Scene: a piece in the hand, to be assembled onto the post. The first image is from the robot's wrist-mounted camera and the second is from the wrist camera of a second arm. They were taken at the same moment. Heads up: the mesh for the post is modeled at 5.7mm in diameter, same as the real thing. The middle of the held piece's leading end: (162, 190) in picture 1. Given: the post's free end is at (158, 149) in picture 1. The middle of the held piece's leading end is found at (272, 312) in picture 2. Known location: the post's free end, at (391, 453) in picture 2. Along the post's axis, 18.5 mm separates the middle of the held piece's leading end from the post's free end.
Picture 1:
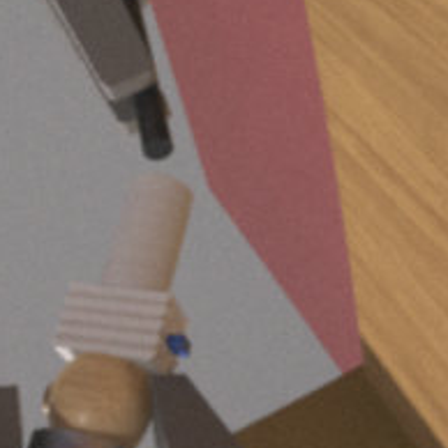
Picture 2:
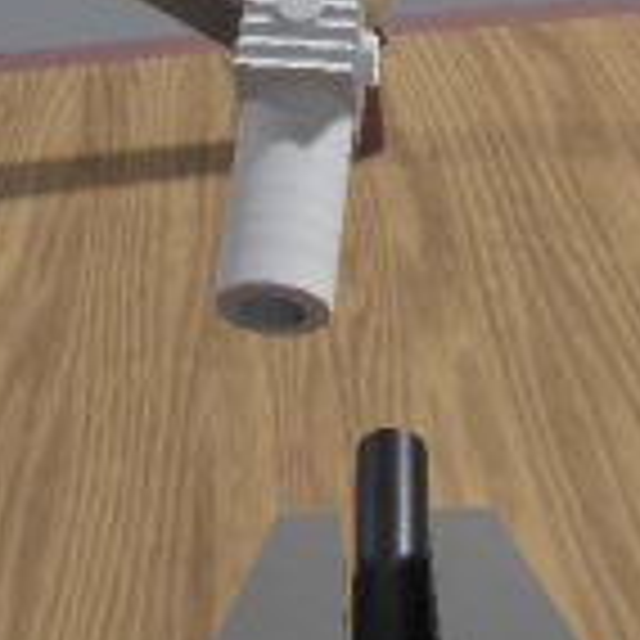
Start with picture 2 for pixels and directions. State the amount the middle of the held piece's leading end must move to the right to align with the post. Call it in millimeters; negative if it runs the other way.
10.3
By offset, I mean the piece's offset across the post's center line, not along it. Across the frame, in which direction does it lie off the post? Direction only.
left
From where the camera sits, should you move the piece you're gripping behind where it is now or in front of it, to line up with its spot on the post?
In front
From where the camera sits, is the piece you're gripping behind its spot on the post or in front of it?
Behind
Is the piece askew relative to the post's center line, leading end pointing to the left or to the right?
Left
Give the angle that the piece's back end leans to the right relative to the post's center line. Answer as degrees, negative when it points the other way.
4
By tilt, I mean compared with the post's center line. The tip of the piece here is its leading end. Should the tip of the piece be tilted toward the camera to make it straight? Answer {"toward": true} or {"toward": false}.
{"toward": true}
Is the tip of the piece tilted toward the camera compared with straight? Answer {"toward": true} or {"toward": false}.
{"toward": false}
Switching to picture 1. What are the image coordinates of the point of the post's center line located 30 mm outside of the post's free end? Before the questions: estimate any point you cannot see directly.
(185, 284)
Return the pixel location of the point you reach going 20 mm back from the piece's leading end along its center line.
(130, 303)
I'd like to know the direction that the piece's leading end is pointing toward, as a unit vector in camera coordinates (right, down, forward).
[0.29, -0.84, 0.46]
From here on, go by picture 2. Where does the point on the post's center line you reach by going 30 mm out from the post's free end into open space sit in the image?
(391, 224)
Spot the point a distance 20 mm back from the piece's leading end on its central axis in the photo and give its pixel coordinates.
(297, 116)
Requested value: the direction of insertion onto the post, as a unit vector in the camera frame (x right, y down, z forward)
[-0.02, 0.55, -0.83]
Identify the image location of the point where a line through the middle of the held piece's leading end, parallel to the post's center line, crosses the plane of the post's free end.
(260, 460)
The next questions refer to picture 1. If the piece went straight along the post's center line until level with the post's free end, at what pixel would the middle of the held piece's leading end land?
(145, 110)
